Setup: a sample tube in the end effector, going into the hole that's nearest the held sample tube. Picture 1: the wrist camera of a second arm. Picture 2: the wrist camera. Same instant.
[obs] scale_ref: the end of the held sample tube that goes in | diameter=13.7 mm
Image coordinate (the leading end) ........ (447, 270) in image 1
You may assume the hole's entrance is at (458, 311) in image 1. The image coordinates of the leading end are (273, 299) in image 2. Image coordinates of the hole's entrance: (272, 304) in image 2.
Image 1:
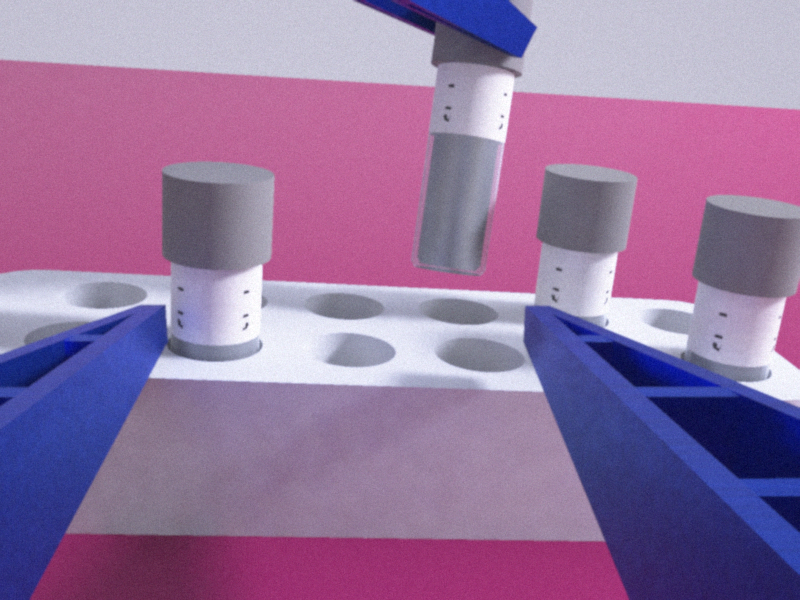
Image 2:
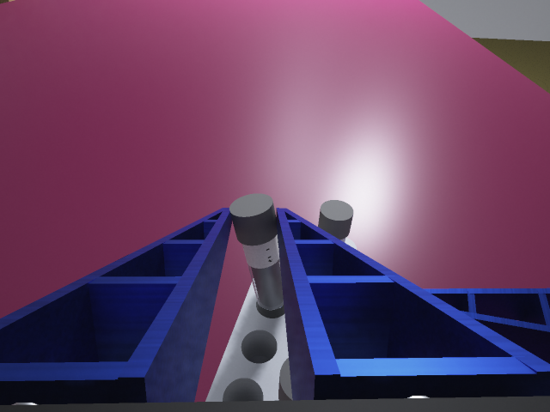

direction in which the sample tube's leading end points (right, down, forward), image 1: [-0.14, 0.99, 0.10]

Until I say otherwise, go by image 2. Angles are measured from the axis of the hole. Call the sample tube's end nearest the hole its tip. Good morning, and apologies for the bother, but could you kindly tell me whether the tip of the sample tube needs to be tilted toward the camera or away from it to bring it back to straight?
Away
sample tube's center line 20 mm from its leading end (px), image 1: (463, 161)
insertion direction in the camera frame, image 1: [-0.08, 0.95, 0.31]
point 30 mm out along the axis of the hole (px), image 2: (273, 259)

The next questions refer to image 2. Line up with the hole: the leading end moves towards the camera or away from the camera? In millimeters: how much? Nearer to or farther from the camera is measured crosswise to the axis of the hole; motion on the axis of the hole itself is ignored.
away, 3 mm
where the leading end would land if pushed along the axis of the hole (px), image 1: (443, 312)

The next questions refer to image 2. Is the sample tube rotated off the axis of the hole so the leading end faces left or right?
right
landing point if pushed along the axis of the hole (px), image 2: (272, 310)

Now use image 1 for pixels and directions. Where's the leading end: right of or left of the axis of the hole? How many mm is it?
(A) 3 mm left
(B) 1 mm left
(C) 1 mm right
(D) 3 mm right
A

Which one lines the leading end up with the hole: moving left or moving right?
right
